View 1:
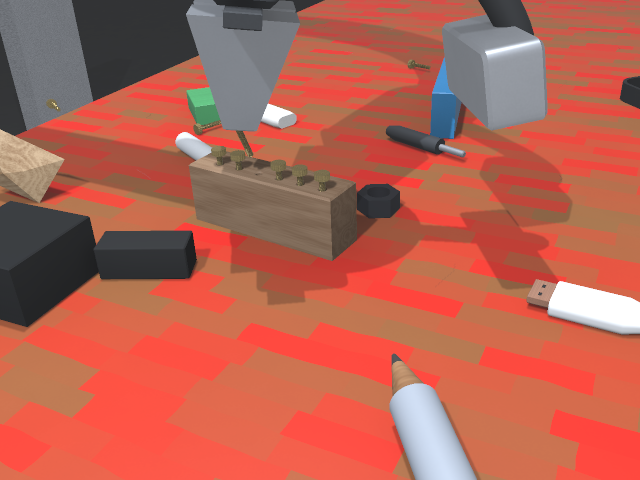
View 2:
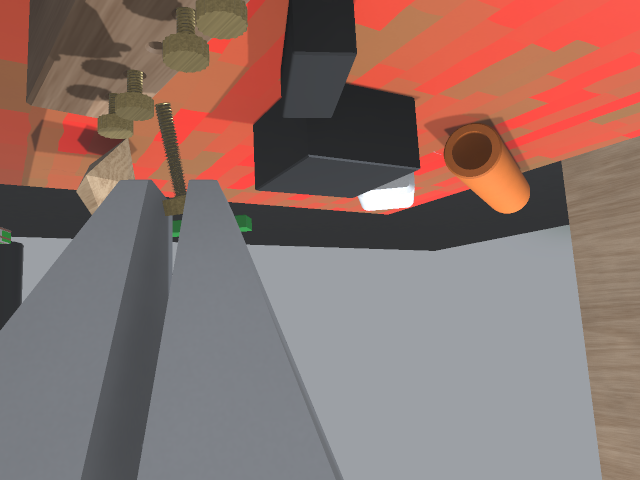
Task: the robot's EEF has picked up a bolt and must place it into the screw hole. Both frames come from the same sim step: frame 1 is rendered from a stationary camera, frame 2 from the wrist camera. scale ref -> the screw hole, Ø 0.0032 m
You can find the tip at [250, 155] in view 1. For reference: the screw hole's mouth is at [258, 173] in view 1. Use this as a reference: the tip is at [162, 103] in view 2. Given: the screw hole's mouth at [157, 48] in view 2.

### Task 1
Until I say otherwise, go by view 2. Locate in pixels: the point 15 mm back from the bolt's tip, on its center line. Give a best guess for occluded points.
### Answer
[179, 185]

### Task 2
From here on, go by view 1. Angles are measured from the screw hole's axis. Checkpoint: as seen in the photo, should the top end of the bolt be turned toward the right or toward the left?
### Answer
right

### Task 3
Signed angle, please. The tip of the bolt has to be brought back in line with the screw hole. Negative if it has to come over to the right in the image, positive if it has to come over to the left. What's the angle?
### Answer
17°

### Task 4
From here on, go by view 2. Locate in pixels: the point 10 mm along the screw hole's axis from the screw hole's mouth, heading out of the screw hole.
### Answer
[157, 100]

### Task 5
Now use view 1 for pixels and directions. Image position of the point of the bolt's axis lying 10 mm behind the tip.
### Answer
[242, 138]

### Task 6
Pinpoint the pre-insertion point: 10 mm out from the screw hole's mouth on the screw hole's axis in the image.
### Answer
[257, 154]

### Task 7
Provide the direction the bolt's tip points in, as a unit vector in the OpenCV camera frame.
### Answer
[0.32, 0.74, 0.59]

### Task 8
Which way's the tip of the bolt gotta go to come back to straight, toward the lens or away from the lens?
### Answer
Toward

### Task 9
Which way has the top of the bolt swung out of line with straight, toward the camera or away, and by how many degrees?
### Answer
Toward the camera, 6°

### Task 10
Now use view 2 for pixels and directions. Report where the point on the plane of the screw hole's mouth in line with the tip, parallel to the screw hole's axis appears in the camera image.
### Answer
[162, 56]

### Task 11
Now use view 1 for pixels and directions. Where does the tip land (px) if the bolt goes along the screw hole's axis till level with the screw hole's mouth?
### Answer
[252, 173]

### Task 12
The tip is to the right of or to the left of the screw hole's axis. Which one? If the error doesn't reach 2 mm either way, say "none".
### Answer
Left

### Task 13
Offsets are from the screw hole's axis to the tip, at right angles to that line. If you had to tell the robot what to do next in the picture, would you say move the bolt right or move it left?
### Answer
I'd say move it right.
